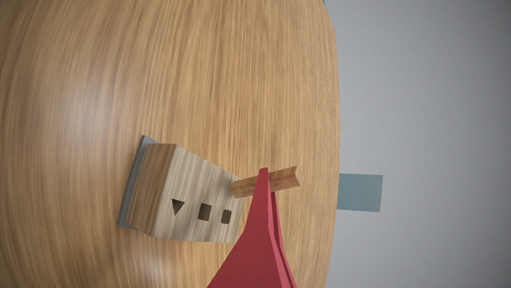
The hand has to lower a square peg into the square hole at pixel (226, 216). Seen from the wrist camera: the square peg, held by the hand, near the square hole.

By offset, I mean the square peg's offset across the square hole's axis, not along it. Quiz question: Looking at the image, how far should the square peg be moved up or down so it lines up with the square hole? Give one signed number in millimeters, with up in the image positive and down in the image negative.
-20.3 mm
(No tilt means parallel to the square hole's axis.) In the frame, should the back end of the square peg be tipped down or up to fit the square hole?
down
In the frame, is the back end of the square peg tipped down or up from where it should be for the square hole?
up
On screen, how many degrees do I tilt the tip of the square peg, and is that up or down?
15°, up
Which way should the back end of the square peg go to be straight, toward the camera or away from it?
Away from the camera, by 7°.
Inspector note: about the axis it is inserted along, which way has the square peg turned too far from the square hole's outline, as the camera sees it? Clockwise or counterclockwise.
clockwise
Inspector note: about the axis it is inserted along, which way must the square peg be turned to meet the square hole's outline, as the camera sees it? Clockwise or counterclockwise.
counterclockwise
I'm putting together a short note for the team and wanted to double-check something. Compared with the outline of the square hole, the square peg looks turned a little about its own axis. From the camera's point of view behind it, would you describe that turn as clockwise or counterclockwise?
Clockwise
